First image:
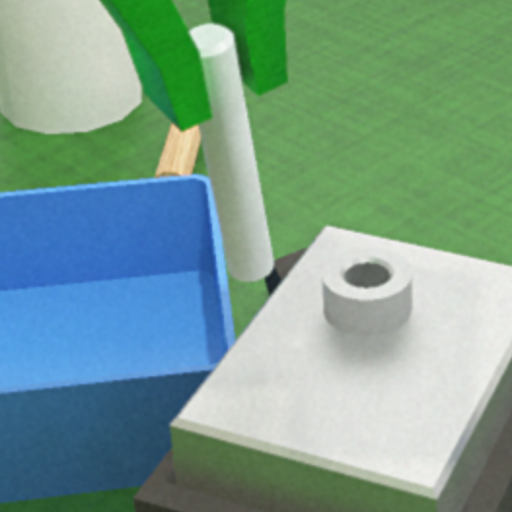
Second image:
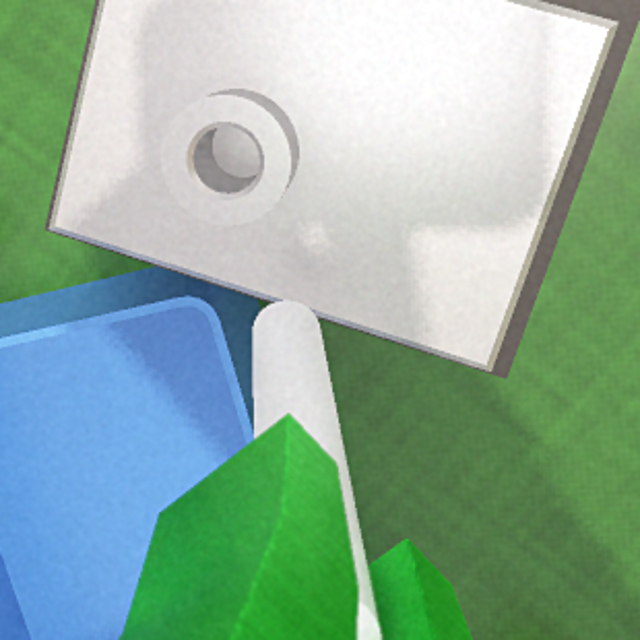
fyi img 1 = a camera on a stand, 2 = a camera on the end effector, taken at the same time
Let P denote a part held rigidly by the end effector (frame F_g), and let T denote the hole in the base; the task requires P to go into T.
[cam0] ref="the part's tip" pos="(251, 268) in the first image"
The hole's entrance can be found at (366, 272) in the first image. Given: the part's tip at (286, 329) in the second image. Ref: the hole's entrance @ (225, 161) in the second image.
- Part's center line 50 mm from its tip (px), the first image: (223, 123)
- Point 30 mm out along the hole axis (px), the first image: (365, 178)
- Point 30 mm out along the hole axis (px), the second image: (185, 194)
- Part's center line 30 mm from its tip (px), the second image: (294, 412)
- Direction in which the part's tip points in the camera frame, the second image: [0.00, -0.25, 0.97]
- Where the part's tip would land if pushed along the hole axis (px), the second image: (291, 314)
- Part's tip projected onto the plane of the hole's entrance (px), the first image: (253, 293)
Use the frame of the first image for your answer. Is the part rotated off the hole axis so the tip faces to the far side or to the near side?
Far side
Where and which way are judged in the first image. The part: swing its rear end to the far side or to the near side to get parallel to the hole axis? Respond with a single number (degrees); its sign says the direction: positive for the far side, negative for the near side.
9
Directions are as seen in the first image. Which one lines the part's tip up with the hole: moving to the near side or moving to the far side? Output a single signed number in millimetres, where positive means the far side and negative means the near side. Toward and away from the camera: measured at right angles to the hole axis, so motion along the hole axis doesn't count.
7.2
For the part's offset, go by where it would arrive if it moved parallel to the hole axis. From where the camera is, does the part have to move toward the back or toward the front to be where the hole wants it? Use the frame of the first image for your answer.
back
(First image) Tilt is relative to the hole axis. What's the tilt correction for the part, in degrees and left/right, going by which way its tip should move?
5° left
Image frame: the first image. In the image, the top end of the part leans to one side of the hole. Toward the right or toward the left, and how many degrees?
Toward the left, 5°
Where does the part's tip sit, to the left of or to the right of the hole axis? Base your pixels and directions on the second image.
Right
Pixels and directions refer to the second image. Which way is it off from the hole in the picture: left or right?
Right
